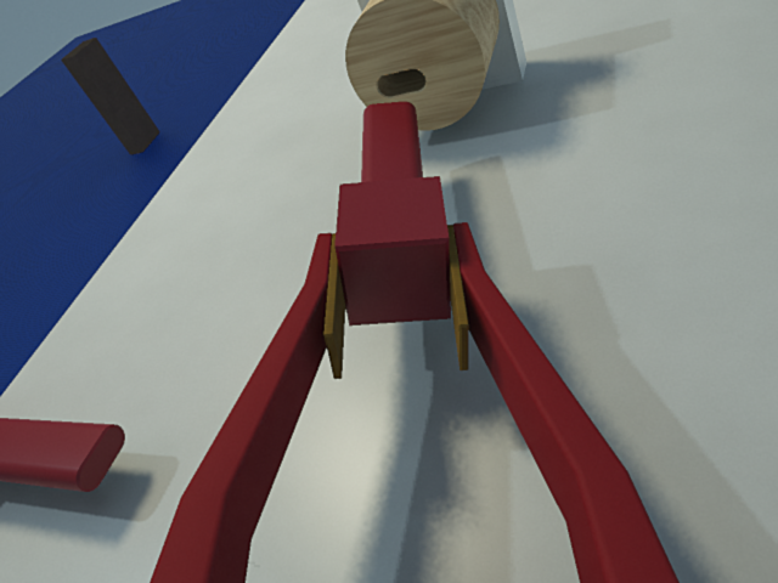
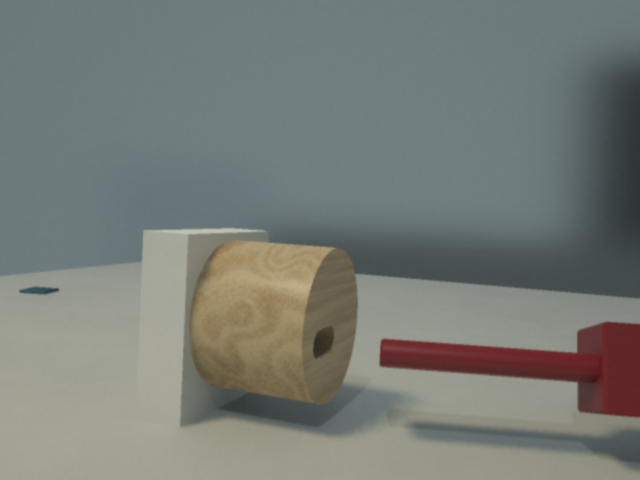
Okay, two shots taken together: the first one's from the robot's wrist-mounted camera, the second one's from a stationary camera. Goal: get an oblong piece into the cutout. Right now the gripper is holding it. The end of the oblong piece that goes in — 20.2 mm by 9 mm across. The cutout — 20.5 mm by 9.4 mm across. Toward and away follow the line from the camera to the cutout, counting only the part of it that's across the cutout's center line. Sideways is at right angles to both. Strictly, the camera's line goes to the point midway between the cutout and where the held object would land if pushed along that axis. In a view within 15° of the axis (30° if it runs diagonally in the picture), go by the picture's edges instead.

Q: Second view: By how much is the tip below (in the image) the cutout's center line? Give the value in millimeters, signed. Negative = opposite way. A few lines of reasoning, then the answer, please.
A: Tip at [379, 352], cutout at [325, 342]
Gap along the axis ≈ 20.0 mm
Pushed straight in, it lands at [324, 345]
Its miss has a component of 3.5 px toward the bottom of the picture
Scale that way ≈ 2.91 px/mm
Offset = 3.5 / 2.91 = 1.2 mm
Final answer: 1.2
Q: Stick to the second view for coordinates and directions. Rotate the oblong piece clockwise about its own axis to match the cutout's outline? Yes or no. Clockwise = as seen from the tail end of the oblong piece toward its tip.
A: no
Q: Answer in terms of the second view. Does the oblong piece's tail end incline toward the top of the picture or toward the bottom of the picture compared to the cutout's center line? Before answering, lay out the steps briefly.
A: Tip at [379, 352]
50 mm back along its center line: [531, 364]
If it were straight, that would be at [535, 373]
The difference has a component of 9.1 px toward the top of the picture
At about 3.17 px/mm, that's 9.1 / 3.17 = 2.9 mm
Its tail end leans asin(2.9 / 50) = 3° that way, so its tip points toward the bottom of the picture
Final answer: up
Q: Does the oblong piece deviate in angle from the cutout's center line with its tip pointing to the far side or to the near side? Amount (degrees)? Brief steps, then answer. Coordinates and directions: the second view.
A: If it were straight, the oblong piece would be seen about 74° from end-on
It's seen about 90° from end-on
Its tail end leans 90 - 74 = 16° to the far side, so its tip points to the near side
Final answer: near side, 16 degrees
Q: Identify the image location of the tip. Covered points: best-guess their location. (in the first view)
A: [389, 112]
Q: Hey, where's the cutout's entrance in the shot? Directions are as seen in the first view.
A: [401, 83]
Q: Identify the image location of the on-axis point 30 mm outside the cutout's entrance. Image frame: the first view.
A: [381, 124]
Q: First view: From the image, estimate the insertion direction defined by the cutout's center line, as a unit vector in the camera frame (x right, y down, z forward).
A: [0.25, -0.71, 0.66]
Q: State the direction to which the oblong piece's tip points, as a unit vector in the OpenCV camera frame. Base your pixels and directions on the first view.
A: [-0.02, -0.66, 0.75]
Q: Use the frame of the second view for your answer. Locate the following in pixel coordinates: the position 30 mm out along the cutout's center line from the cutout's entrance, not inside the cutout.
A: [409, 353]
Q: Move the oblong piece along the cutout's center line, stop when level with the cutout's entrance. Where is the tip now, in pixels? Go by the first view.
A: [401, 86]
